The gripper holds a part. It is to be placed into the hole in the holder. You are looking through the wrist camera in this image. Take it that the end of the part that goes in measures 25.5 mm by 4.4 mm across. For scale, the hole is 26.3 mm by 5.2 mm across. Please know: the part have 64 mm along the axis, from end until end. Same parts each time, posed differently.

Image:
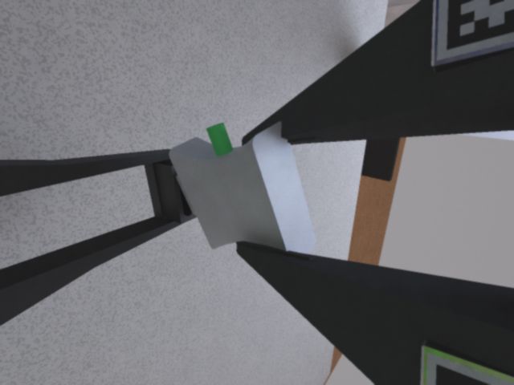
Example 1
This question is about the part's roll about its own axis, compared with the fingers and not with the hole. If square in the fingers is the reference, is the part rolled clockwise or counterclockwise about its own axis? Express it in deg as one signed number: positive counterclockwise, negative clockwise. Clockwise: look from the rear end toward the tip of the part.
31

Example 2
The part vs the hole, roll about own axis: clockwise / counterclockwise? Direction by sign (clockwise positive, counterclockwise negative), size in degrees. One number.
-12

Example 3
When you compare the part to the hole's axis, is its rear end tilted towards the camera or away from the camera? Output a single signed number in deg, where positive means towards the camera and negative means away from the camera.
3

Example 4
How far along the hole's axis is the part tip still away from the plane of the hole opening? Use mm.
2.0 mm

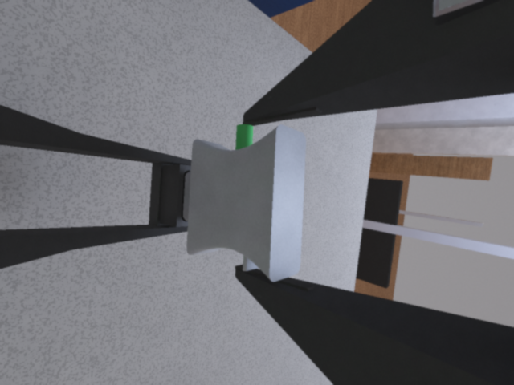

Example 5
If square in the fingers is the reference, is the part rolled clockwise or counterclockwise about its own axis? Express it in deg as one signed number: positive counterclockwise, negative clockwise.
0

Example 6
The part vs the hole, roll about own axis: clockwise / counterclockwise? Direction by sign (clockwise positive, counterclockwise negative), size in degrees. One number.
0

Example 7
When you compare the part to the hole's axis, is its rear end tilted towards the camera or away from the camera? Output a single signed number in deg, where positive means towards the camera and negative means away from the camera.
0

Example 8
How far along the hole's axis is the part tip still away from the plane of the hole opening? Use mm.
0.2 mm

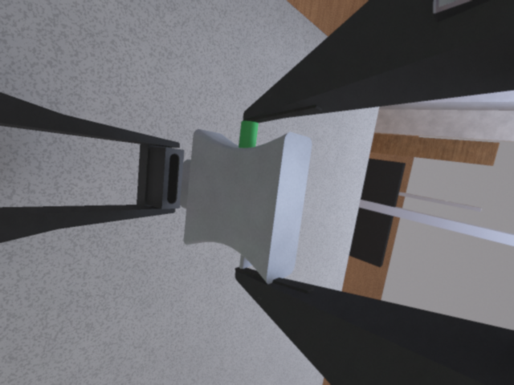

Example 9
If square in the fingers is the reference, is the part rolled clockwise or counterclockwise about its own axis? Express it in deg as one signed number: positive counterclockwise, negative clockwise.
4

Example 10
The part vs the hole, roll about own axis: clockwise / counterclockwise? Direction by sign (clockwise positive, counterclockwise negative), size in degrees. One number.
-1

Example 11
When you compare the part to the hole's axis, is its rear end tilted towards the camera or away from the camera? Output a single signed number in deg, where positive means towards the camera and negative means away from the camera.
-4

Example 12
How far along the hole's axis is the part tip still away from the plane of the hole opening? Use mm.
7.9 mm
